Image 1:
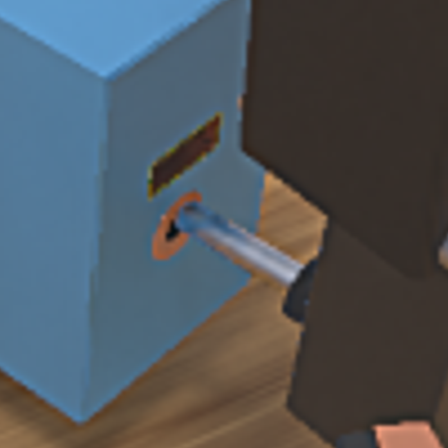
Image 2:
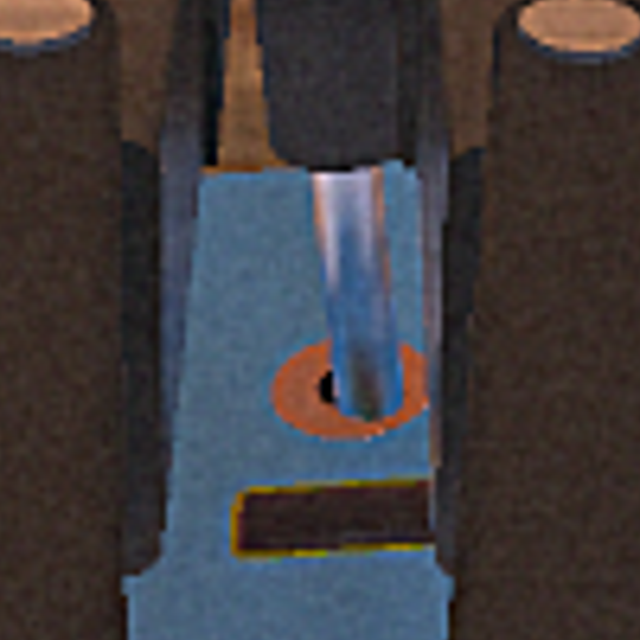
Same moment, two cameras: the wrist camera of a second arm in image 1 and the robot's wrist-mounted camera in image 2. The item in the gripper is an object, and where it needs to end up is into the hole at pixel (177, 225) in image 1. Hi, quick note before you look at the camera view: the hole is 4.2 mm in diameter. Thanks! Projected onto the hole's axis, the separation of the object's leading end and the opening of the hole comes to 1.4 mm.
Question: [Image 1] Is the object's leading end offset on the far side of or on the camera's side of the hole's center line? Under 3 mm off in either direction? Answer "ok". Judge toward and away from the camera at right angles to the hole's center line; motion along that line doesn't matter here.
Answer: Camera's side
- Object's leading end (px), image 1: (182, 212)
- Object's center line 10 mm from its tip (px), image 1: (248, 252)
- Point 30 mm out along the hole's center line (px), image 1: (379, 350)
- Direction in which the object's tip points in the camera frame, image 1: [-0.74, -0.50, 0.46]
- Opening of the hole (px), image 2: (352, 386)
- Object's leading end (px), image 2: (370, 407)
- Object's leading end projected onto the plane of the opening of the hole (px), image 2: (372, 427)
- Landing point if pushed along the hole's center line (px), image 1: (173, 207)
